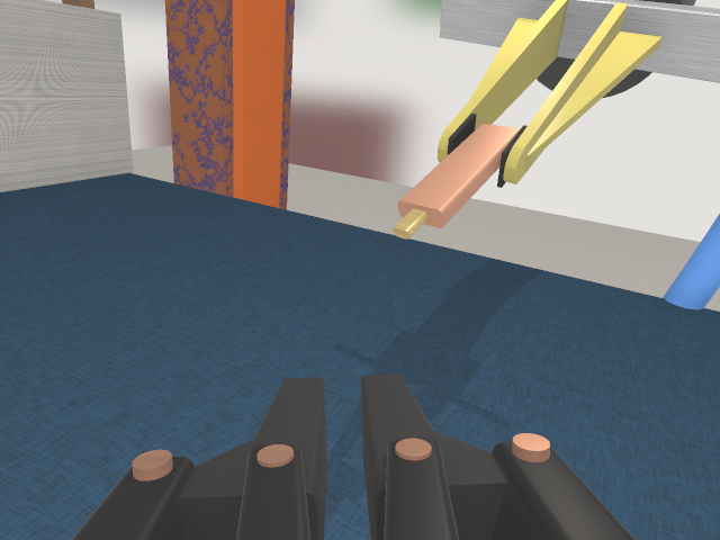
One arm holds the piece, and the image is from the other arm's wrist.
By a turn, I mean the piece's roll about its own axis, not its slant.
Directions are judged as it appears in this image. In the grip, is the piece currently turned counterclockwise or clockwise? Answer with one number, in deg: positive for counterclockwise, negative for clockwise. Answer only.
9
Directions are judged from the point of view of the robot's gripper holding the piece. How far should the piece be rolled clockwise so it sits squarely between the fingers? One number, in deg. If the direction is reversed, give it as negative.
-9
